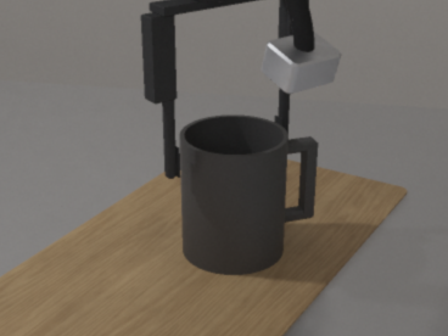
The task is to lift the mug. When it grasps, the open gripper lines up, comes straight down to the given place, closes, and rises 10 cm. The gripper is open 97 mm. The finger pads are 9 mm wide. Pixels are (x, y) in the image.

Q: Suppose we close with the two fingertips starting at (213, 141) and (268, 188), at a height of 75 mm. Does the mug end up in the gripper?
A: Yes
